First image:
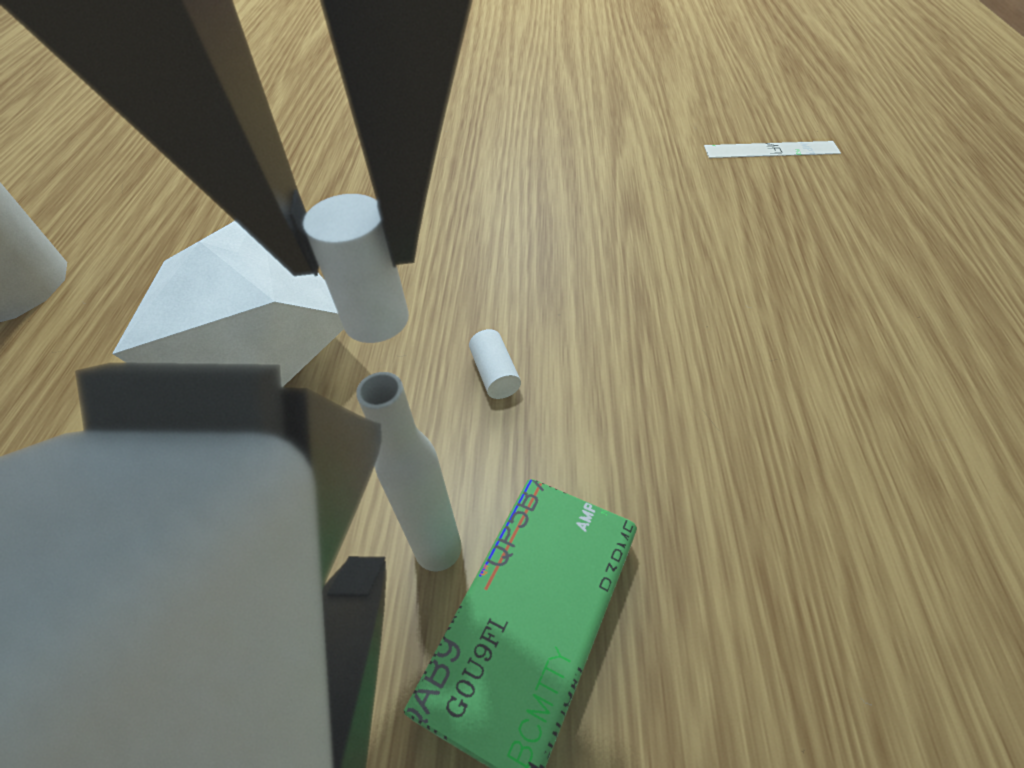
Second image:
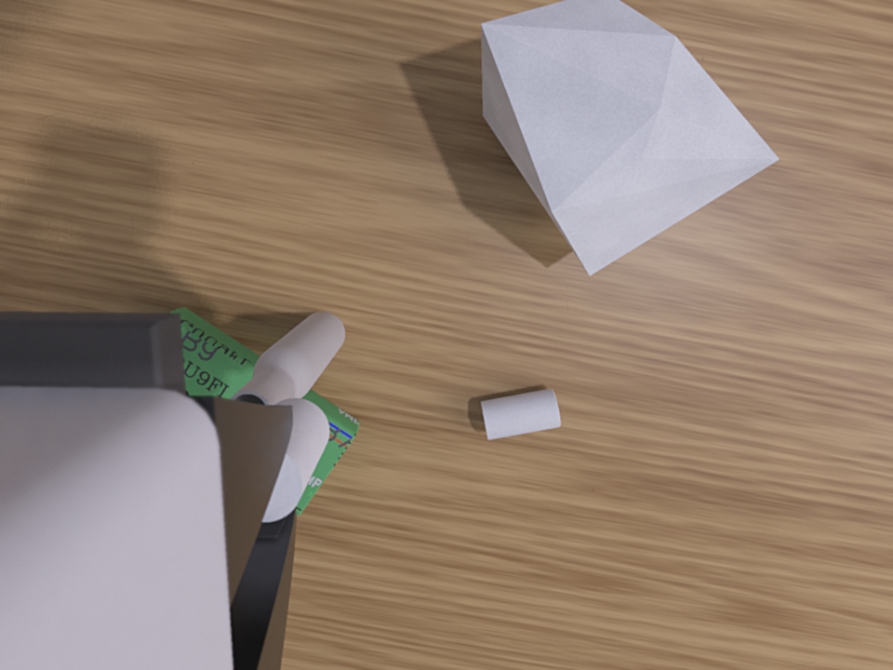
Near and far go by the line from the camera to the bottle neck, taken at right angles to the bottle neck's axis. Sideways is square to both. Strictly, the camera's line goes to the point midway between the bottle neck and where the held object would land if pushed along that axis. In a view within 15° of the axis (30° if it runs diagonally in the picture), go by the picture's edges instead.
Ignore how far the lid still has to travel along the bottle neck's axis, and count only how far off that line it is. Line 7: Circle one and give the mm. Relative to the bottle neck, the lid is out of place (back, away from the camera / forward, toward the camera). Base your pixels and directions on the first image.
Back, away from the camera, 13.9 mm
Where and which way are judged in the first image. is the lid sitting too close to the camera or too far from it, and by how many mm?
too far from the camera, 13.9 mm
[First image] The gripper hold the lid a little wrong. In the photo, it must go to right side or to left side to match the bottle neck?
Left side
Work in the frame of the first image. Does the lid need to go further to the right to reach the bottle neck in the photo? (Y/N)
N
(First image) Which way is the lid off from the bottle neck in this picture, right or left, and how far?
Right, 4.9 mm
